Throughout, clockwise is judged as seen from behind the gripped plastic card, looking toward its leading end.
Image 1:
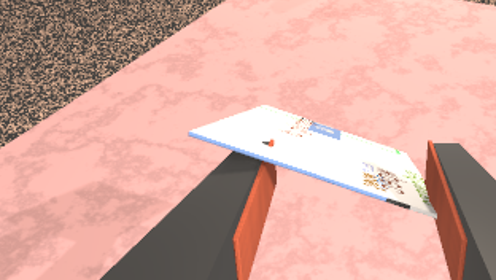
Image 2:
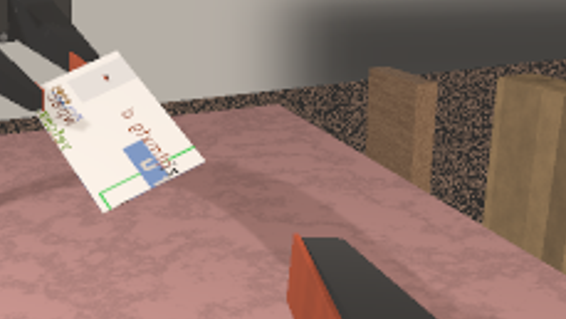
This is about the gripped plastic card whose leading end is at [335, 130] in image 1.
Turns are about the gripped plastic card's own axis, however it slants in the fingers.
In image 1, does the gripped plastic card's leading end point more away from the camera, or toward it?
Away
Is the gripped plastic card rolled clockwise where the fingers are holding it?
Yes
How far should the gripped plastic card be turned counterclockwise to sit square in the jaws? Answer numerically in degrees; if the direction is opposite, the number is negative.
+19
